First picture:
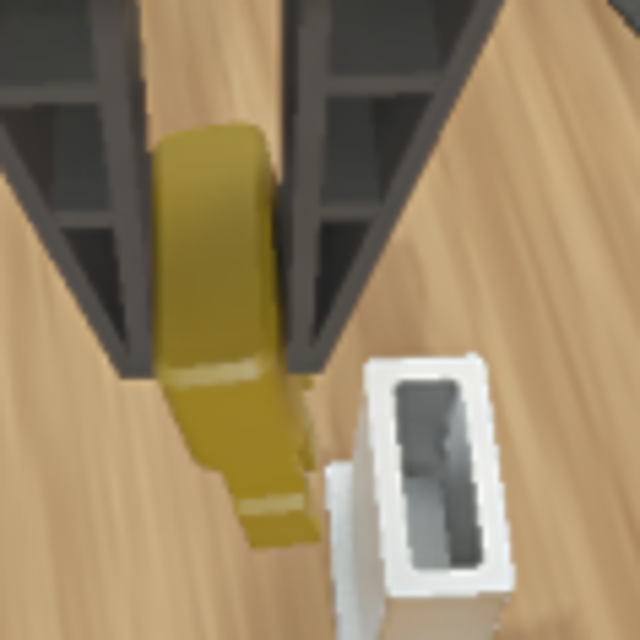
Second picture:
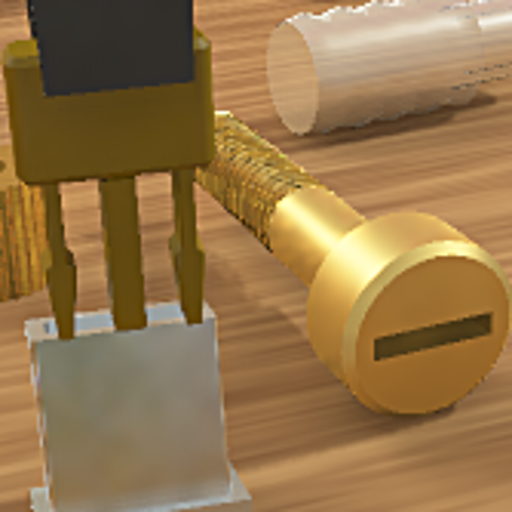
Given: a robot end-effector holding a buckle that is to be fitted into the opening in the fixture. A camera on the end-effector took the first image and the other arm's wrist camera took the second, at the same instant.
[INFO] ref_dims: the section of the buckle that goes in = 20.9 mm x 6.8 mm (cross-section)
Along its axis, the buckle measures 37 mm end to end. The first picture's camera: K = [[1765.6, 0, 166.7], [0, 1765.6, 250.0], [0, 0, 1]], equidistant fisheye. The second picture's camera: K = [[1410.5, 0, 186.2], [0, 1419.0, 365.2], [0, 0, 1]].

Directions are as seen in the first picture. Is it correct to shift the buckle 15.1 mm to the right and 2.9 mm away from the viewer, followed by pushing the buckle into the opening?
Not yet. Tilt the buckle's back end 10.6° to the right and 2.2° away from the viewer, pivoting on its leading end. Then make that move, and guide it straight in.
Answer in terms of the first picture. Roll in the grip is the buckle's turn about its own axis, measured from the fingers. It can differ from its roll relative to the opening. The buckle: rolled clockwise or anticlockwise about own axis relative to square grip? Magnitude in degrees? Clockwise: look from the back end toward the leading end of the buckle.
0.0°
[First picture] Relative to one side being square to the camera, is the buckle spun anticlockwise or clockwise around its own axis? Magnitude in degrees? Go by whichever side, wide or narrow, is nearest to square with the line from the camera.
clockwise, 14.1°
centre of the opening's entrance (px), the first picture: [437, 472]
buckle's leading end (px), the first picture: [282, 459]
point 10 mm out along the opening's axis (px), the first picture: [448, 422]
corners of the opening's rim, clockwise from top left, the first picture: [390, 380], [461, 377], [486, 568], [410, 573]
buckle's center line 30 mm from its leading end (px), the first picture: [225, 291]
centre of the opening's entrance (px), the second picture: [119, 318]
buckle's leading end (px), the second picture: [128, 321]
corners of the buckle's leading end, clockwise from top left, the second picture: [55, 319], [194, 302], [202, 323], [59, 341]
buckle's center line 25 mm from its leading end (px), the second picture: [113, 138]
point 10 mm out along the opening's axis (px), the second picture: [111, 250]
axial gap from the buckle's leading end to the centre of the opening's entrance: 3.5 mm
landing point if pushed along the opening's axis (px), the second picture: [131, 346]
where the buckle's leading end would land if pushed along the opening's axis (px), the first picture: [281, 475]
